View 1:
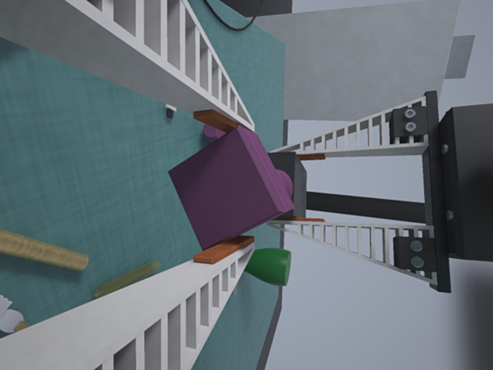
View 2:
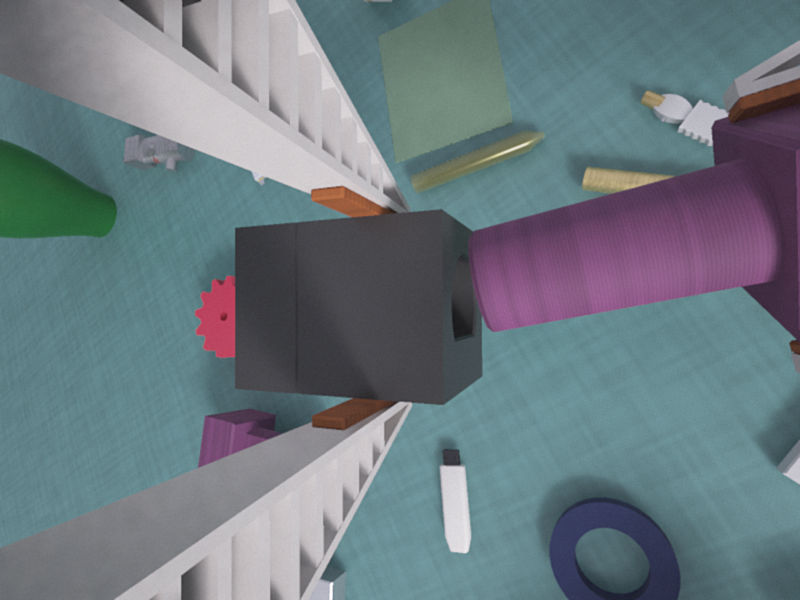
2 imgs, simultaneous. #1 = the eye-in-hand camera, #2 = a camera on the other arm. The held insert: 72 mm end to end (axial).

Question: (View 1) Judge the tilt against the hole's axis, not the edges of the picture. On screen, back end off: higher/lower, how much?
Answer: Lower, 11.2°

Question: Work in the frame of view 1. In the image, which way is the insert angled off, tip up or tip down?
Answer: Tip up

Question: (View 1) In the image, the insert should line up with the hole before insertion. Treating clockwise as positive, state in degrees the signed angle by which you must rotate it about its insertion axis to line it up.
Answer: +27.4°

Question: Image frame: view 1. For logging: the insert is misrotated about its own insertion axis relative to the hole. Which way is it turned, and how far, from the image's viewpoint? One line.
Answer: counterclockwise 27.4 degrees

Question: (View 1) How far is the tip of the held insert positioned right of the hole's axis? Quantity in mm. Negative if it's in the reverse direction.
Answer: 8

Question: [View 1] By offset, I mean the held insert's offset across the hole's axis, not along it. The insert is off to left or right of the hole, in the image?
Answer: Right

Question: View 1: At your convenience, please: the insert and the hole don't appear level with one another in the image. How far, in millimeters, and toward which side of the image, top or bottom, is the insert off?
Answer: Toward the bottom, 5 mm

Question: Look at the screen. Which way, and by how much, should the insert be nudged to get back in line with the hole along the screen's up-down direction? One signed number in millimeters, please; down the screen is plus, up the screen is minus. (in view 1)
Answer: -5 mm

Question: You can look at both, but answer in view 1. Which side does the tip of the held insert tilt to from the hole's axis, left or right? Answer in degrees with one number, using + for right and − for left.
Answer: 1.4

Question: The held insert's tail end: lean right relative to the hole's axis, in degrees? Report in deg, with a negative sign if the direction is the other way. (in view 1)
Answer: -1.4
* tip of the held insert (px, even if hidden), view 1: (273, 188)
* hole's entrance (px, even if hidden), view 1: (262, 182)
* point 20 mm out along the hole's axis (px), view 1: (252, 175)
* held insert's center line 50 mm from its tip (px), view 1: (242, 189)
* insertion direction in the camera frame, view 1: [0.34, 0.20, 0.92]
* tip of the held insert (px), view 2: (482, 284)
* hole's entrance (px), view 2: (465, 306)
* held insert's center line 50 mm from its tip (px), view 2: (755, 223)
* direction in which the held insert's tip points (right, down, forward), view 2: [-0.91, 0.21, 0.35]
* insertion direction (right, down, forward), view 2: [-0.93, 0.01, 0.37]
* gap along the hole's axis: 6 mm
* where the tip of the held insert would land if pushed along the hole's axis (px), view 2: (456, 285)
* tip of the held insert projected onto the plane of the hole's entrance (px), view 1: (275, 190)
